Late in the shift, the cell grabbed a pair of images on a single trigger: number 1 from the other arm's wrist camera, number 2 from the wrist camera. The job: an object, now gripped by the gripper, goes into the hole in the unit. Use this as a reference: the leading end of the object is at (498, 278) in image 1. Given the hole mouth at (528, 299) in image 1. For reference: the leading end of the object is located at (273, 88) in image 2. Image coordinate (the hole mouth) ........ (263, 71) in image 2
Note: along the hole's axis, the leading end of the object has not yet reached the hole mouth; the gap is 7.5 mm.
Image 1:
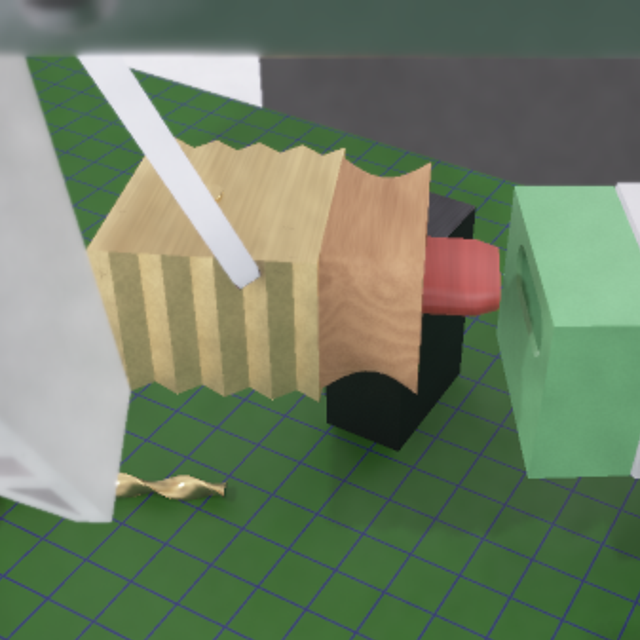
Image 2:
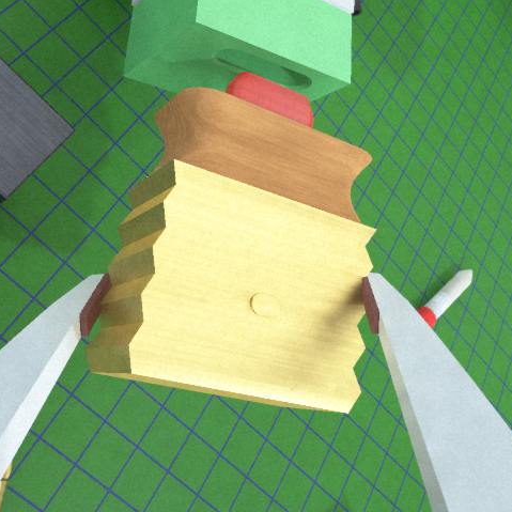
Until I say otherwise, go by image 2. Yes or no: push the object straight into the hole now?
No. Swing the object's tail end 6° right and 4° away from the camera, pivoting on its tip. Roll it 7° clockwise, as seen from its tail end. Shift the object 3 mm left and 5 mm away from the camera. Then slide it straight in.
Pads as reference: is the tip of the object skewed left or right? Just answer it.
Right
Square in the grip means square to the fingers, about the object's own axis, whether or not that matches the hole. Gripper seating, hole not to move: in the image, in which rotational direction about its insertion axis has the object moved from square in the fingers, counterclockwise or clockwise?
Clockwise
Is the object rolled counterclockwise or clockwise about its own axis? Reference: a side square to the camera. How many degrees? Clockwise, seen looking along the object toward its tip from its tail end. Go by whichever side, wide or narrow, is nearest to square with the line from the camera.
Clockwise, 26°
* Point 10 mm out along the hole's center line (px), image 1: (484, 300)
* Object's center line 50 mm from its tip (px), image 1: (274, 264)
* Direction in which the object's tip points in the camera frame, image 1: [1.00, 0.06, 0.00]
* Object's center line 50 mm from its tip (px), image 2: (243, 258)
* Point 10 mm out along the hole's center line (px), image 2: (261, 101)
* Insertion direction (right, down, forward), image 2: [0.04, -0.94, 0.35]
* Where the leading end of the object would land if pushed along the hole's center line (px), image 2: (275, 64)
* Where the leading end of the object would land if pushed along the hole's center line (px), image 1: (531, 277)
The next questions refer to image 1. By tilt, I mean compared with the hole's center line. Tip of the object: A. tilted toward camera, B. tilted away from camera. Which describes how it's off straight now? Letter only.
A
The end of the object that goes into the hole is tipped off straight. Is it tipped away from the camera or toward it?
toward
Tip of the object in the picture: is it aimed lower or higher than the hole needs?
lower
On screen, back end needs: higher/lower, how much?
Lower, 4°
